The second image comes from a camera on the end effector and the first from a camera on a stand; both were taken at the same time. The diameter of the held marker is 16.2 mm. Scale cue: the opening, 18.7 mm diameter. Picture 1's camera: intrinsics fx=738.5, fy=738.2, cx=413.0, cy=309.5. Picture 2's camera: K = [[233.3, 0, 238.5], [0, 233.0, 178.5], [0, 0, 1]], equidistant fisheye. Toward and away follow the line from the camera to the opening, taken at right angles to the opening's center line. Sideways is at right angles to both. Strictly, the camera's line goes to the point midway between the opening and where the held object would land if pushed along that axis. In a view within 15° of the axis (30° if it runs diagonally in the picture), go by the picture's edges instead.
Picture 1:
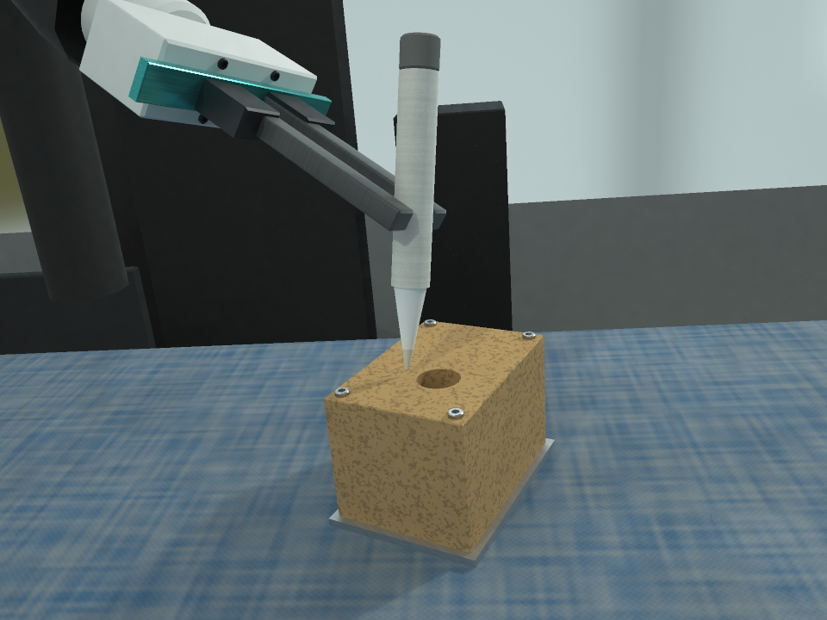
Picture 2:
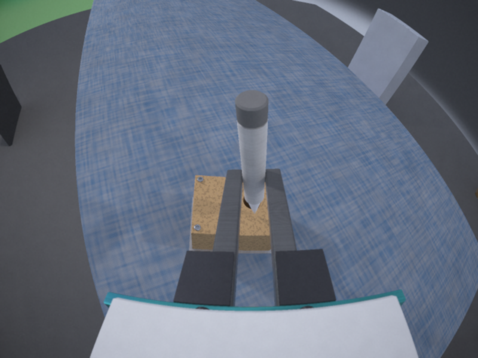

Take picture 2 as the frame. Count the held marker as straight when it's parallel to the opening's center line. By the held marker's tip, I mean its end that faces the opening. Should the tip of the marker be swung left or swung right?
It should be swung left.

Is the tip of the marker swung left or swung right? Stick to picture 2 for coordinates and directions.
It's swung right.

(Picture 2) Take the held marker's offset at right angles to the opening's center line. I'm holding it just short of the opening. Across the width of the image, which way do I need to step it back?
To the left.

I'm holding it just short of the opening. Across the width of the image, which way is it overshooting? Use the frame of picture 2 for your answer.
To the right.

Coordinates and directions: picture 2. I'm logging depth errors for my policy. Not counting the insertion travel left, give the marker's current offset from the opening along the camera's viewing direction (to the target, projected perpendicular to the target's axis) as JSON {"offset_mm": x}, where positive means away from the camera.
{"offset_mm": -12}

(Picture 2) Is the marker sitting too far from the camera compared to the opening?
No

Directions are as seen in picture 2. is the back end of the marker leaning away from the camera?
no
